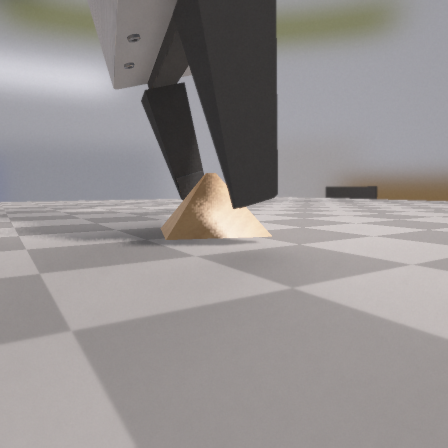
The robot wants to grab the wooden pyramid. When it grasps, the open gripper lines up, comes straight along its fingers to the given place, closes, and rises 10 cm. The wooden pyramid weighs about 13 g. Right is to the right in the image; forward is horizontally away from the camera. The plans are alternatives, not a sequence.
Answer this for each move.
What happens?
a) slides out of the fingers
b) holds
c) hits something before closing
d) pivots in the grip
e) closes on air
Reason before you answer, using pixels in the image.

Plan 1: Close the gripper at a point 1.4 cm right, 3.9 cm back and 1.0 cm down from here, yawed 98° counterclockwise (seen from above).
Open fingertips: [128, 236] and [344, 223]
Their height above the table: 0.6 cm
Way in: clear.
Between the pads: nothing. They close 1.6 cm to the side of it.
Answer: e

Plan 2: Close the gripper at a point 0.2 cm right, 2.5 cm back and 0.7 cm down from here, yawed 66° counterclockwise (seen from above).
Open fingertips: [115, 216] and [335, 217]
Their height above the table: 0.9 cm
Way in: clear.
The fingers overlap it by 0.4 cm from their tips.
They meet a corner or a slope.
That's too steep for friction to hold.
Answer: a
